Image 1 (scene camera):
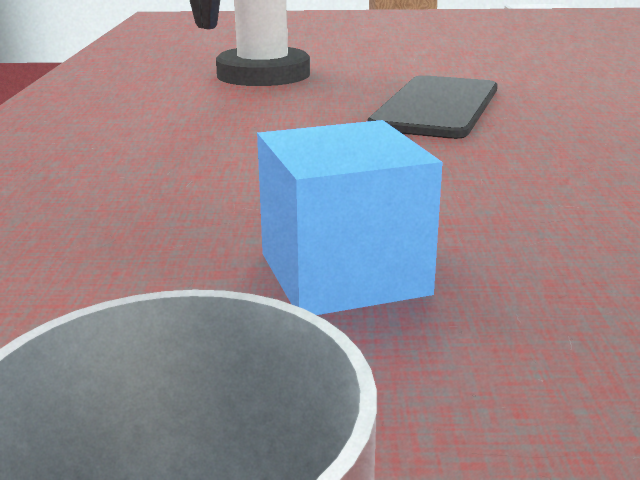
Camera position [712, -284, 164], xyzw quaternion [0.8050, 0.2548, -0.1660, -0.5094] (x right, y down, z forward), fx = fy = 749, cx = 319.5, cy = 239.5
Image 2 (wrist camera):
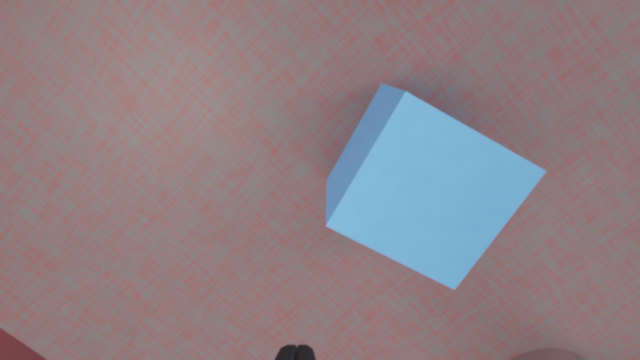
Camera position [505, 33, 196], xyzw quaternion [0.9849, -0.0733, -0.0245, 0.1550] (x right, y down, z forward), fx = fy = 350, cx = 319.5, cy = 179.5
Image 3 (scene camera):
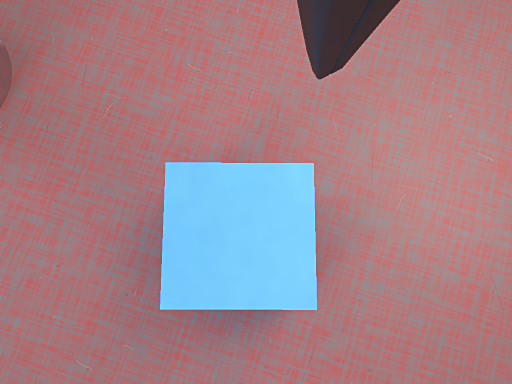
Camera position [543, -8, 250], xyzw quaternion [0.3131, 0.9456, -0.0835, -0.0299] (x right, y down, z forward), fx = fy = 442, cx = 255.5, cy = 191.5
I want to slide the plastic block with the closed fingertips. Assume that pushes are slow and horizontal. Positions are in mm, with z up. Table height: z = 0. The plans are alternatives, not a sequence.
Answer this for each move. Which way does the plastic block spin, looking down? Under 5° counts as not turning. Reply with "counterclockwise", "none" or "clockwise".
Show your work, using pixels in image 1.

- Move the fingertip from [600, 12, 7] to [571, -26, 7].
Center of mass: [343, 212]
Path: [497, 264] to [400, 280]
Looking along the push, its line passes 27 mm left of the center of mass.
Pushing on the left turns it clockwise.
Answer: clockwise

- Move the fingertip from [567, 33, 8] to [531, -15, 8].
Center of mass: [343, 212]
Path: [452, 230] to [340, 247]
Looking along the push, its line passes 12 mm right of the center of mass.
Pushing on the right turns it counterclockwise.
Answer: counterclockwise

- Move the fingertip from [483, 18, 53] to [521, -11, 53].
Center of mass: [343, 212]
Path: [299, 123] to [327, 150]
The line of the push goes through the center of mass.
That leaves almost no lever to turn it.
Answer: none

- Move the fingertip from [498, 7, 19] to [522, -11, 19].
Center of mass: [343, 212]
Path: [310, 196] to [328, 218]
The line of the push goes through the center of mass.
That leaves almost no lever to turn it.
Answer: none
